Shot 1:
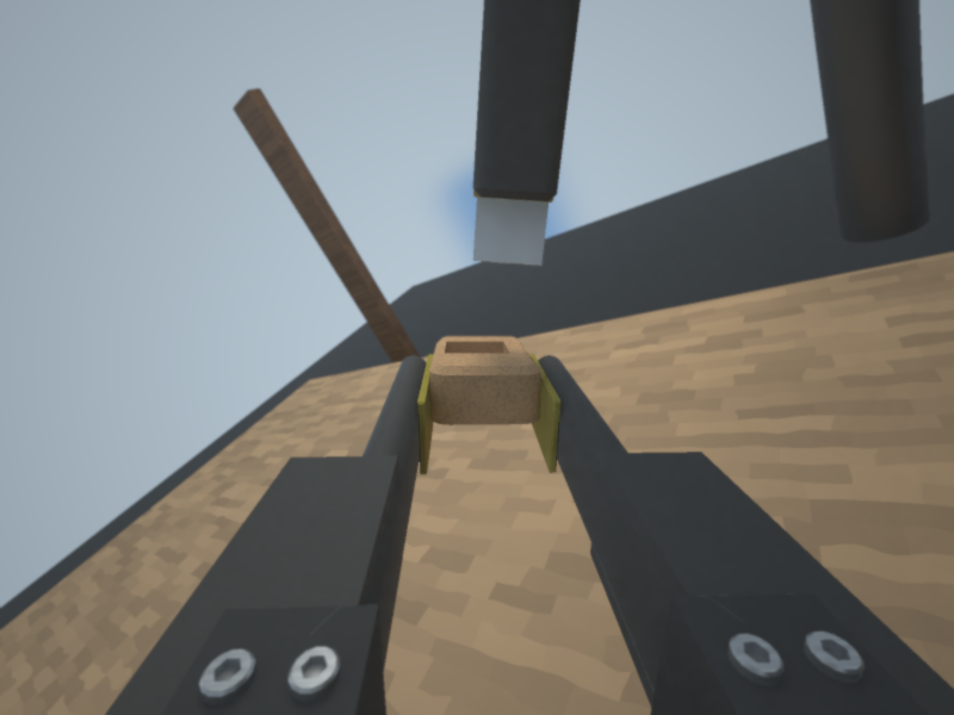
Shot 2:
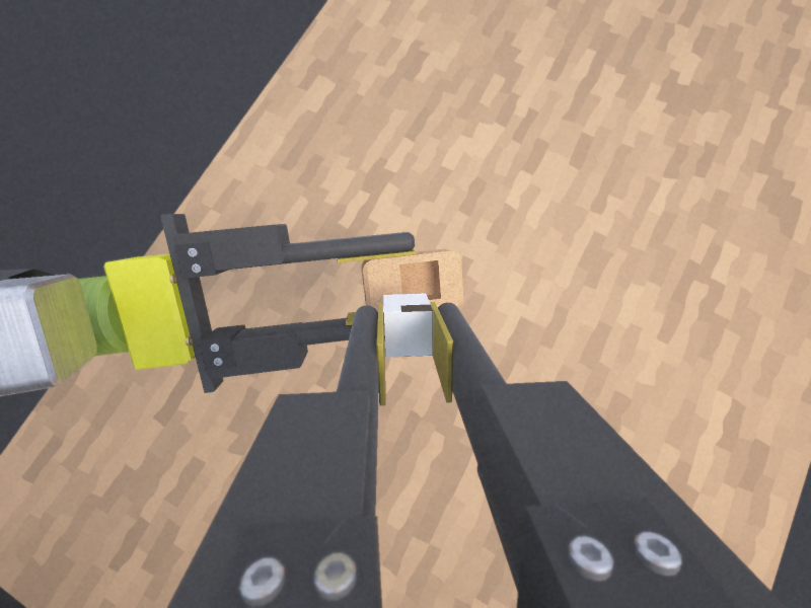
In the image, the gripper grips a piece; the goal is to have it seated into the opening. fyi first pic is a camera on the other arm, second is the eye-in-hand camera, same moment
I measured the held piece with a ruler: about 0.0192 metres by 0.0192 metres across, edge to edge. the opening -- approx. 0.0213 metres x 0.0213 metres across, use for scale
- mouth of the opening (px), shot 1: x=476, y=347
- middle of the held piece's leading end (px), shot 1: x=506, y=259
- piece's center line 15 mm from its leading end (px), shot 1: x=510, y=206
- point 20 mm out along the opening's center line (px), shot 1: x=476, y=289
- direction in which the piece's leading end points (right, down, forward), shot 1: [-0.07, 0.94, 0.33]
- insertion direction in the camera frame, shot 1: [0.00, 0.98, 0.21]
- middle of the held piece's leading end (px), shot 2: x=405, y=314
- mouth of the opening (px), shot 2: x=420, y=282
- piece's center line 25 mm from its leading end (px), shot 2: x=408, y=334
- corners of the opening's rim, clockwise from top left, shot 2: x=399, y=264, x=438, y=260, x=441, y=298, x=403, y=303
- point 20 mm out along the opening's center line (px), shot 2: x=429, y=288
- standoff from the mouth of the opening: 29.8 mm
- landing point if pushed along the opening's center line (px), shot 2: x=395, y=300
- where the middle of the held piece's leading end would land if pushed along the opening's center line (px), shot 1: x=504, y=355

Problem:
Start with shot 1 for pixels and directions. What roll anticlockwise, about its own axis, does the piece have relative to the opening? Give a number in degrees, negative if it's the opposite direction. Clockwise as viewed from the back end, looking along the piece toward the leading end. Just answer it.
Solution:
-4

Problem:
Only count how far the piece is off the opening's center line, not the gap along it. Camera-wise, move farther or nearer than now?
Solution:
Farther

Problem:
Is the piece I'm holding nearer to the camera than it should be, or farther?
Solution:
It's nearer than it should be.

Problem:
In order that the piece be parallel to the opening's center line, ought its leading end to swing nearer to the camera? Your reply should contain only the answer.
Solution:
yes

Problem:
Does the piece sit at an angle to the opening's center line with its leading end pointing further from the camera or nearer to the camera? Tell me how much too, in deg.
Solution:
further, 7 degrees

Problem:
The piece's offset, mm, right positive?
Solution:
9.4 mm

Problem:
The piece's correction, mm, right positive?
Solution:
-9.4 mm

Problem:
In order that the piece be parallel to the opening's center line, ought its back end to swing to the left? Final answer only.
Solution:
yes
